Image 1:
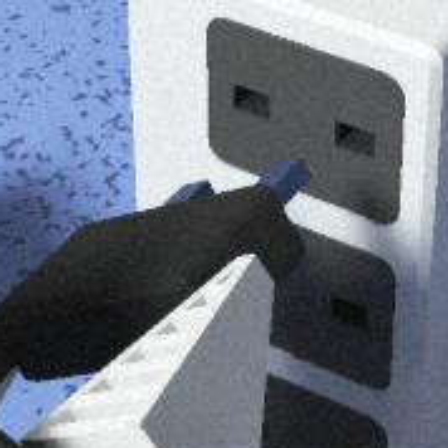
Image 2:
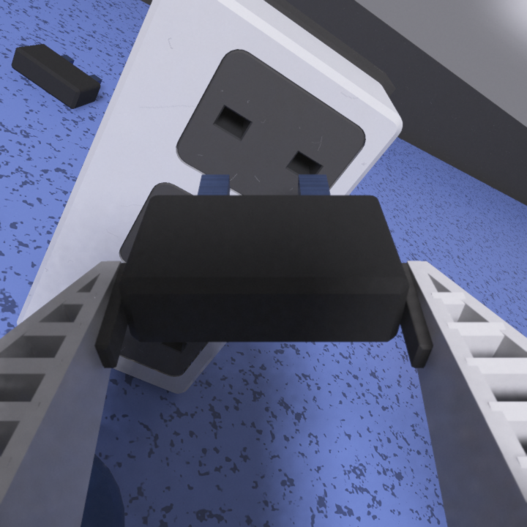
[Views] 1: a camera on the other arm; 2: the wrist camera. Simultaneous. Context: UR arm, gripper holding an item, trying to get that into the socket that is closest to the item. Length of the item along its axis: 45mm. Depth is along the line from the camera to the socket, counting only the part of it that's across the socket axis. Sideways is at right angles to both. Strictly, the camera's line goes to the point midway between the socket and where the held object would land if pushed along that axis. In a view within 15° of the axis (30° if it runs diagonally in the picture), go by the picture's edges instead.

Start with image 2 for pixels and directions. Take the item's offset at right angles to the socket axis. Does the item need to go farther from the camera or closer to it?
Closer to the camera, by 1.4 mm.
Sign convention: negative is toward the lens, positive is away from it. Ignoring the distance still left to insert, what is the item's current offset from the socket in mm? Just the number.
1.4
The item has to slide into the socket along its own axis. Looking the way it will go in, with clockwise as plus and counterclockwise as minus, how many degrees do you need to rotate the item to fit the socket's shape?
+32°
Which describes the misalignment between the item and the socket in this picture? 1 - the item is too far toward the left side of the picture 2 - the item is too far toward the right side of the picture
1
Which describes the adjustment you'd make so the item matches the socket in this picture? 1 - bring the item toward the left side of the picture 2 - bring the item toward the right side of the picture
2
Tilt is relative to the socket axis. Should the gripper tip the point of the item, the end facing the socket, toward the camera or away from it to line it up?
Away from it
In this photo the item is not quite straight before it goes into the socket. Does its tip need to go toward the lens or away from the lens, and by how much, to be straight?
Away from the lens, 2°
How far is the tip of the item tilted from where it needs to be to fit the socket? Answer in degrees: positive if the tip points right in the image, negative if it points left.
-2°
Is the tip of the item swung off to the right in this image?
No.
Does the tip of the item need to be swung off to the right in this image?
Yes.
